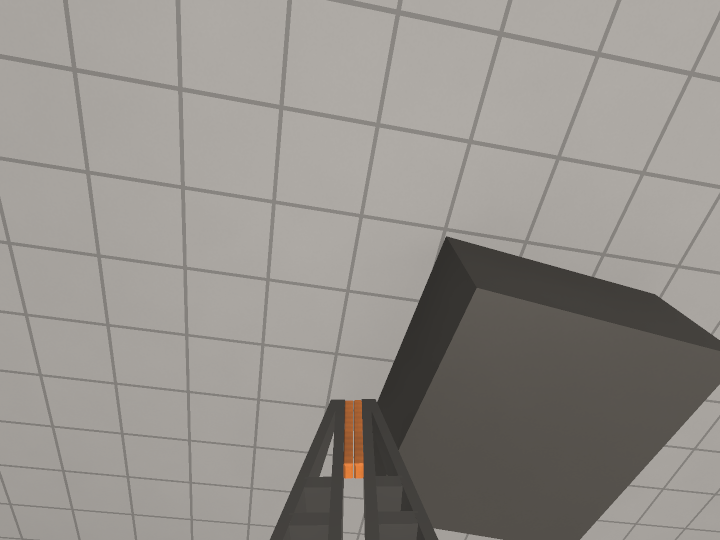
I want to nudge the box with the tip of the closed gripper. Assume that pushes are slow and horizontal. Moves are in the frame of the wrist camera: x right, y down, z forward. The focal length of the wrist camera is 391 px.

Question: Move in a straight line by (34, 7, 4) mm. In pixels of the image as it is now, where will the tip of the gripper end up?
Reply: (461, 423)

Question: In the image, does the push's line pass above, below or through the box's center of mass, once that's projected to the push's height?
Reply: Through it

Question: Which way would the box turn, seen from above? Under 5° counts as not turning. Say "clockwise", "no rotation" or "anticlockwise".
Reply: no rotation
